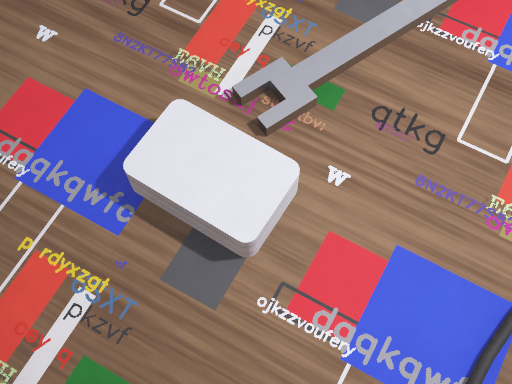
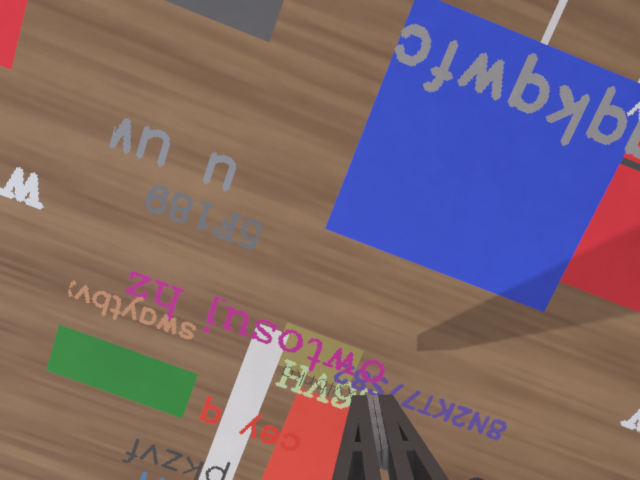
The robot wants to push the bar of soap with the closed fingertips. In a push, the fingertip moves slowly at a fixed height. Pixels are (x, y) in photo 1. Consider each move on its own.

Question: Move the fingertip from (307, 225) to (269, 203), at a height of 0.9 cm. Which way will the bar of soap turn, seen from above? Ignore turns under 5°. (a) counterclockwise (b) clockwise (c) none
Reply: c

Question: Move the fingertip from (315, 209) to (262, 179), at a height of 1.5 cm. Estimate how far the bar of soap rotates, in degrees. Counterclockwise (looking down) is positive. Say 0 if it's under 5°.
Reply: 9

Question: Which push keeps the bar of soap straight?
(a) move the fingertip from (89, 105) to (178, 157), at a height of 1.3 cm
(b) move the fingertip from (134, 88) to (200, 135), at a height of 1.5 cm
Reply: (a)

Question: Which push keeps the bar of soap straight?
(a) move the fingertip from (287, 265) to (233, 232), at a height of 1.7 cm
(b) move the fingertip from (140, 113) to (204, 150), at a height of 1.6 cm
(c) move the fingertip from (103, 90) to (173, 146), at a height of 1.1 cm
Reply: (c)
